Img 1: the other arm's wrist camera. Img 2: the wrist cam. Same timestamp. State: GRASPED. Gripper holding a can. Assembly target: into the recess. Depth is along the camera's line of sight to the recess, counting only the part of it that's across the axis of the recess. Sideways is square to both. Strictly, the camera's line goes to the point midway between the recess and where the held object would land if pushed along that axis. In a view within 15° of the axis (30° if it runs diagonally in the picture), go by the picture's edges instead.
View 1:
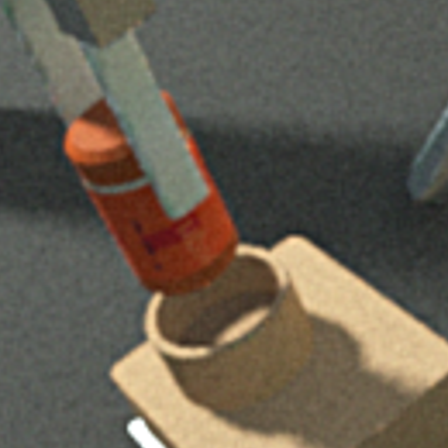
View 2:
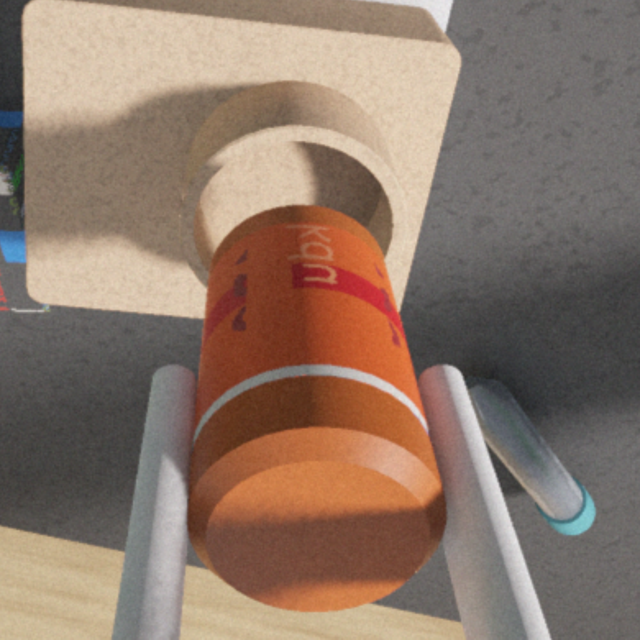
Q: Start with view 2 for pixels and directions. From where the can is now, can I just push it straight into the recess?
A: Yes. It's lined up and straight, so guide it straight in.
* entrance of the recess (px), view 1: (216, 299)
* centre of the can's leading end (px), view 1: (191, 262)
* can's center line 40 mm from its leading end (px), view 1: (123, 132)
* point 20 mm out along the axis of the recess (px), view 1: (185, 239)
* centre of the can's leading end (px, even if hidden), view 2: (296, 273)
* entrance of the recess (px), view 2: (293, 231)
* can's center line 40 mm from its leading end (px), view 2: (314, 504)
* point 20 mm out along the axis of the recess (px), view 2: (299, 307)
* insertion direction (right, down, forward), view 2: [0.00, -0.45, 0.89]
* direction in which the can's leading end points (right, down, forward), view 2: [0.01, -0.45, 0.89]
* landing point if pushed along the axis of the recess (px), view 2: (292, 223)
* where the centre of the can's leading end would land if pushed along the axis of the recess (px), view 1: (212, 303)
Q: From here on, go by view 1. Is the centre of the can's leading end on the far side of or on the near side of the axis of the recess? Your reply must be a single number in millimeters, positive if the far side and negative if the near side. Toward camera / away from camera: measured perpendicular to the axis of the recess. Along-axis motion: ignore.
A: -0.7
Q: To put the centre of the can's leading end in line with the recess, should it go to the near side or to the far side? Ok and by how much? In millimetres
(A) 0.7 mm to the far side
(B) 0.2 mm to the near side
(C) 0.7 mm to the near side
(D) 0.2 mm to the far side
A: A
